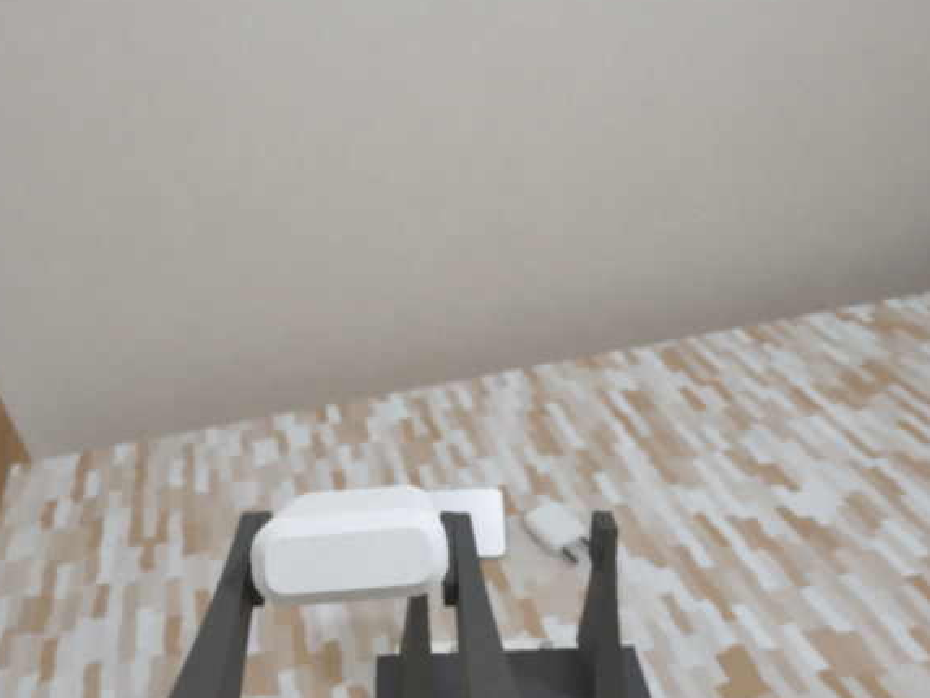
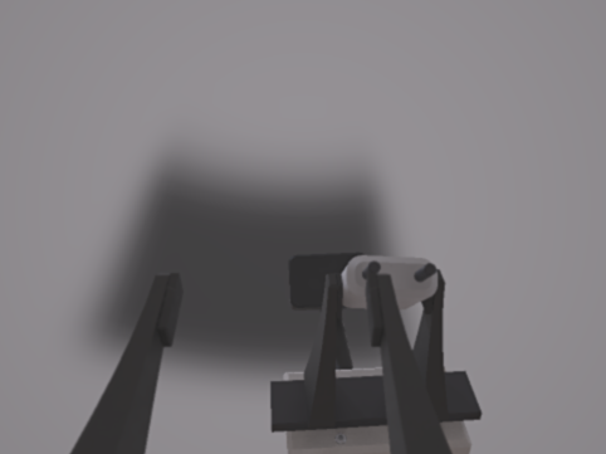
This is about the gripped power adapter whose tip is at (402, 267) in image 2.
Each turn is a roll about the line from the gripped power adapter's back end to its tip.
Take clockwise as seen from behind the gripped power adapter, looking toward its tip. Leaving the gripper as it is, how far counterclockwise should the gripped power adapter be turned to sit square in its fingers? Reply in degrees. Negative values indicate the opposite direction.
-5
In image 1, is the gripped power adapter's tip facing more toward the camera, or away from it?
Away
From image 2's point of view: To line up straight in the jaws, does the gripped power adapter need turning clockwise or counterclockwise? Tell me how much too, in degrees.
Counterclockwise, 5°
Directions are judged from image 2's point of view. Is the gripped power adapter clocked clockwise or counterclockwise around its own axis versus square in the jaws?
Clockwise
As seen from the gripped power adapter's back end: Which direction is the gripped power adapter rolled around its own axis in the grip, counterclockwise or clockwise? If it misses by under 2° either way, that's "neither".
Counterclockwise
